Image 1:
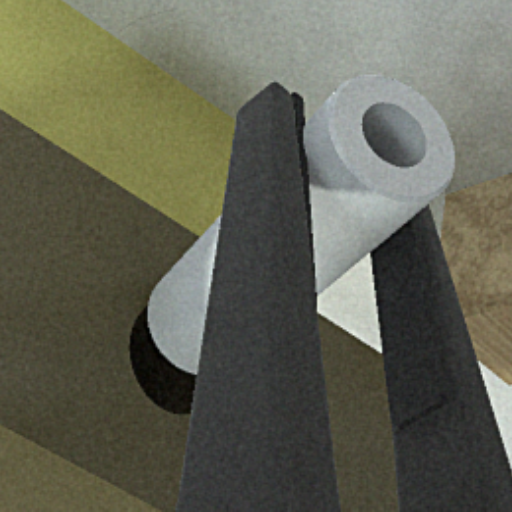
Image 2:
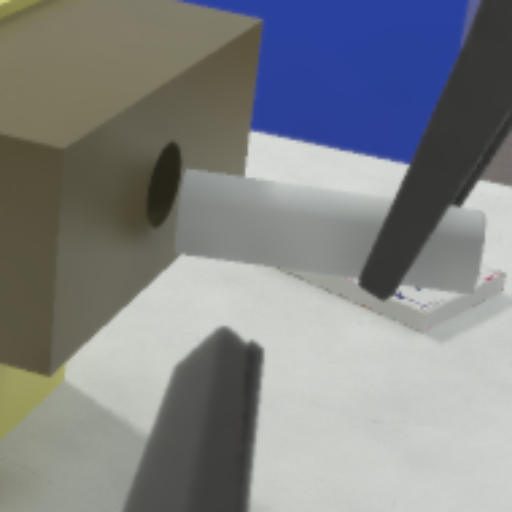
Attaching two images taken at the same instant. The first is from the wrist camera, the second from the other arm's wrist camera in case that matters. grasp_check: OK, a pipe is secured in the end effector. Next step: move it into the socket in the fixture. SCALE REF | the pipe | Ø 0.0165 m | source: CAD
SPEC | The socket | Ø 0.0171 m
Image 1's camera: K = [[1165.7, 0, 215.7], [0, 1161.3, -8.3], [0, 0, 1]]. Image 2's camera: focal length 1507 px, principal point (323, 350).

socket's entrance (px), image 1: (177, 355)
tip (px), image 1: (199, 320)
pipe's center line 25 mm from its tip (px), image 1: (270, 252)
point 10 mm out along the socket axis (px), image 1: (217, 338)
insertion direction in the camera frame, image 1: [-0.60, 0.45, 0.66]
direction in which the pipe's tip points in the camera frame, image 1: [-0.39, 0.57, 0.72]
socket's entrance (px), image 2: (164, 185)
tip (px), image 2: (181, 211)
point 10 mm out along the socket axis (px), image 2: (212, 196)
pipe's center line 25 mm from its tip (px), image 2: (309, 229)
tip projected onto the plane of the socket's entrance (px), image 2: (162, 206)
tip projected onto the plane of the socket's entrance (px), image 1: (183, 327)
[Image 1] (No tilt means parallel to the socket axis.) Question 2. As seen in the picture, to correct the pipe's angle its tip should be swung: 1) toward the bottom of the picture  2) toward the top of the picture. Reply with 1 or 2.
2
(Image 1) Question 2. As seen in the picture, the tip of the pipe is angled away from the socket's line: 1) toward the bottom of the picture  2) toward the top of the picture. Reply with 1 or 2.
1
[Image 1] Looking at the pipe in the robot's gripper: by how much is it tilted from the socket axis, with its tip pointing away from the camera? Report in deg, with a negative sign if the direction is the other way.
+10.4
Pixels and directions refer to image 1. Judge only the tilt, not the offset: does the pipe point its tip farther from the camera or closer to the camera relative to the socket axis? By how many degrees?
10.4° farther
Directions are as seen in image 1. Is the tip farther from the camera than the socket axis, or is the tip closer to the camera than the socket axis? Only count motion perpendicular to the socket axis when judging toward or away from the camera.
farther
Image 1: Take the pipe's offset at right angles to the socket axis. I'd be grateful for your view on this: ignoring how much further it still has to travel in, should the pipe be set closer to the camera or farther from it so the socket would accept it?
closer
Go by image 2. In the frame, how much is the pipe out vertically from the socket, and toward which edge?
4.1 mm, toward the bottom edge
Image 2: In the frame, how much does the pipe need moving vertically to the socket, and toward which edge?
4.1 mm, toward the top edge
